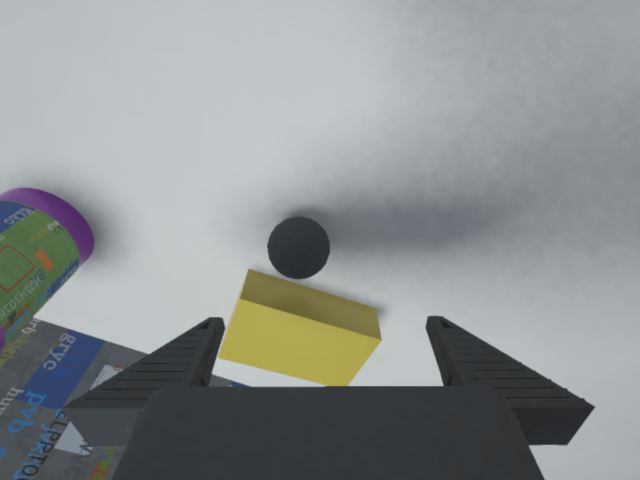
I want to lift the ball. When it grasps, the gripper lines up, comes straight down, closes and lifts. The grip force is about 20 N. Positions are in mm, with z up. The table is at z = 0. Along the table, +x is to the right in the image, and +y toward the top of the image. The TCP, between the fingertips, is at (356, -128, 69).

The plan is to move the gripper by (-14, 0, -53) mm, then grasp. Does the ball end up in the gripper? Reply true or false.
true

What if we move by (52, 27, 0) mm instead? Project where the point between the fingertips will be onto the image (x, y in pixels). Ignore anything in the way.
(469, 269)

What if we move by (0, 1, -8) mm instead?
(324, 305)
